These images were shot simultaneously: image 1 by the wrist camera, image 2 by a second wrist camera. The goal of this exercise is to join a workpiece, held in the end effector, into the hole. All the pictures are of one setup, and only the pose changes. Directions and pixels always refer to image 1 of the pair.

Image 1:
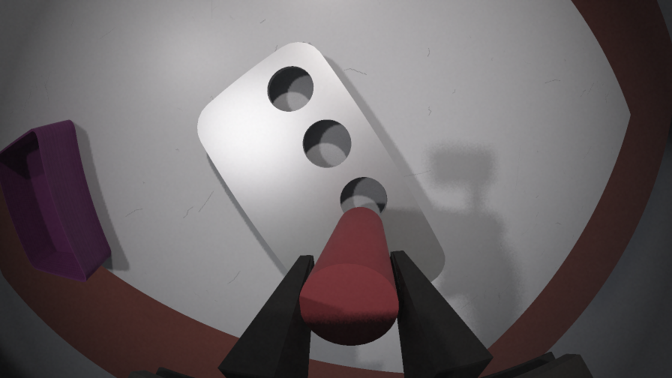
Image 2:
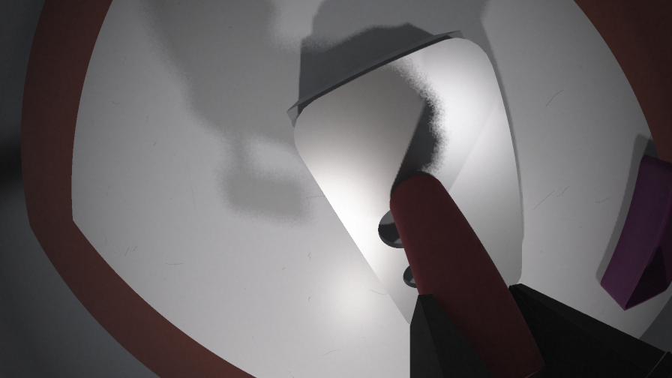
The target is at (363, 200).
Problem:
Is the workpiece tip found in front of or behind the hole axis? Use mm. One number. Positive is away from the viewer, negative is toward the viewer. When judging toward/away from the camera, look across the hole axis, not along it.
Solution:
17
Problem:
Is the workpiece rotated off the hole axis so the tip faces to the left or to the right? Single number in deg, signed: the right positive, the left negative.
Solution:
4
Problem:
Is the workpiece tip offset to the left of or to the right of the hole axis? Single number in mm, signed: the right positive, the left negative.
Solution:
-6
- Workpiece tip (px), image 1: (360, 229)
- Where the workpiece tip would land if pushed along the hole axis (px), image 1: (360, 228)

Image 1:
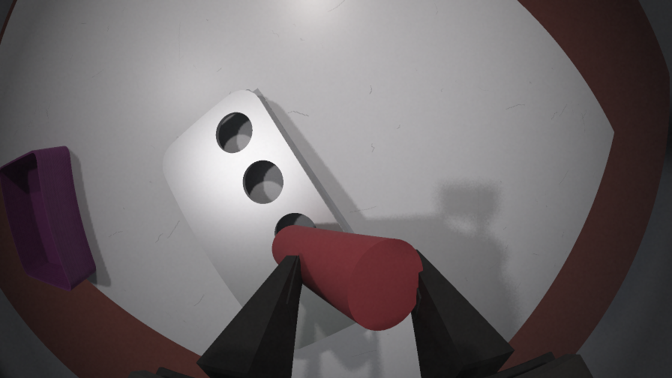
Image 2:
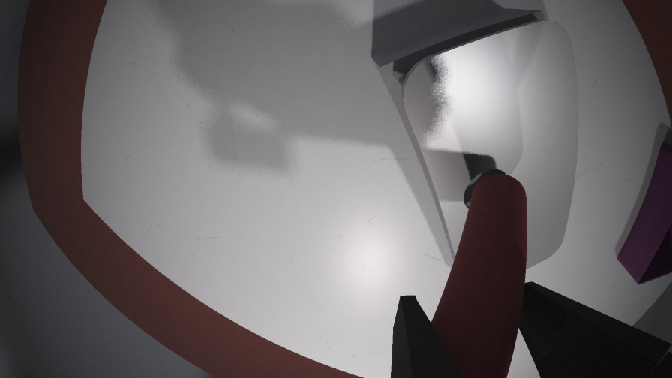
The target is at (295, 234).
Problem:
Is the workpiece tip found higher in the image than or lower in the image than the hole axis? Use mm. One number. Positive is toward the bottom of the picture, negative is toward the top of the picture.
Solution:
6
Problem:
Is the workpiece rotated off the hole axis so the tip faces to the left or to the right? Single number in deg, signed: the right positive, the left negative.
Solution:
-30
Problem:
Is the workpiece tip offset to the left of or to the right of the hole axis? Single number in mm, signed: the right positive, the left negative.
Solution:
2
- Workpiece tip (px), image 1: (294, 248)
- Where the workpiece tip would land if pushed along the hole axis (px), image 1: (298, 242)
